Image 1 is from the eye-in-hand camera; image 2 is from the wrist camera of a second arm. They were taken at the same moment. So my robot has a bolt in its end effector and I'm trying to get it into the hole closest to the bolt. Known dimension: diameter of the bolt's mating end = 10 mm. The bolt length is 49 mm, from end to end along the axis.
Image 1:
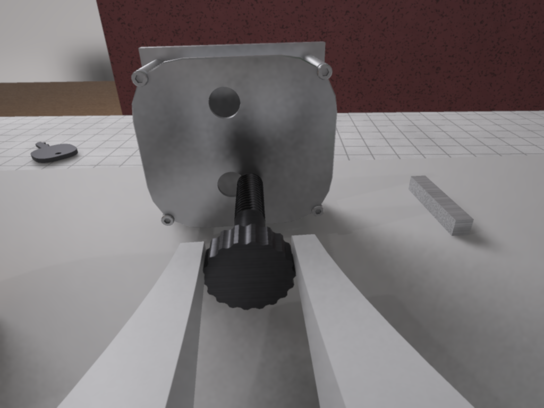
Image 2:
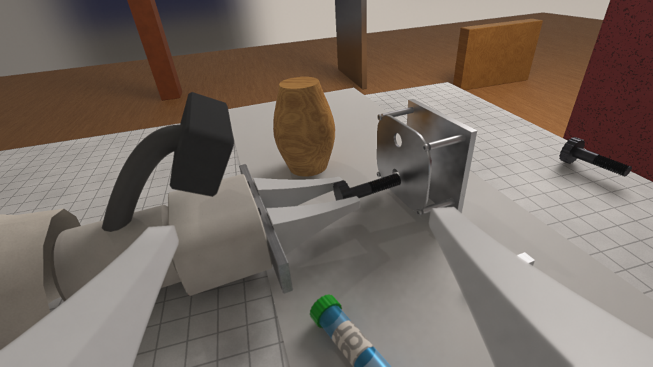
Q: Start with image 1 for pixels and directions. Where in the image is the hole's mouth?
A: (231, 184)

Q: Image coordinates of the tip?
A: (250, 183)

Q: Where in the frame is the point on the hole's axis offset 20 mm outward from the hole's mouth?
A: (230, 210)

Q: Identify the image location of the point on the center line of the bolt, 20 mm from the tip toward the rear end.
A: (249, 213)

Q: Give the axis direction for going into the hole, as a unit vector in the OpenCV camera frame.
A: [-0.08, -0.48, 0.87]

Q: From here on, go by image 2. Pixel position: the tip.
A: (398, 178)

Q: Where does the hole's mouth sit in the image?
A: (395, 175)

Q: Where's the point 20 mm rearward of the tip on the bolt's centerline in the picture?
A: (374, 186)

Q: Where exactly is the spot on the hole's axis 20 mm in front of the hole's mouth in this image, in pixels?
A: (373, 181)

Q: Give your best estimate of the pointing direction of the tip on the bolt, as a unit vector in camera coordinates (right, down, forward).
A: [0.93, -0.29, 0.22]

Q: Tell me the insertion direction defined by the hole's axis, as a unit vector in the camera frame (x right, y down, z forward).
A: [0.92, -0.26, 0.29]

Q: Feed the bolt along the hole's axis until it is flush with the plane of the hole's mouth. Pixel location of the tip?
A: (400, 178)

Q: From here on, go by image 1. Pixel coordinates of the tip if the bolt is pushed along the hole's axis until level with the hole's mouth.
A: (249, 181)

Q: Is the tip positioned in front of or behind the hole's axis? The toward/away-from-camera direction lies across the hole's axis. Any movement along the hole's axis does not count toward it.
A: In front

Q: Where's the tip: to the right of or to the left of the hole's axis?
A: Right

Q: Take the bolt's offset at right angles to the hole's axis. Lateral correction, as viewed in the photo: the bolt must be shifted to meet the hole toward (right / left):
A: Left

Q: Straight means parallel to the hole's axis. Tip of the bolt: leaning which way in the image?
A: Right

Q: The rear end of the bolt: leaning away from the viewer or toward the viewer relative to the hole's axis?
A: Away

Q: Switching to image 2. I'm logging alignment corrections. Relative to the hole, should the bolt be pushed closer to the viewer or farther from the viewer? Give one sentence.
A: It should be pushed farther from the viewer.

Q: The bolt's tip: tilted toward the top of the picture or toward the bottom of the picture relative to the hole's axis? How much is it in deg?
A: 1.7° up

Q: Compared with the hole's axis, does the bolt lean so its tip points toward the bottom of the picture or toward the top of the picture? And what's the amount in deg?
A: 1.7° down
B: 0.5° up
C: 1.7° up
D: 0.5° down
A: C
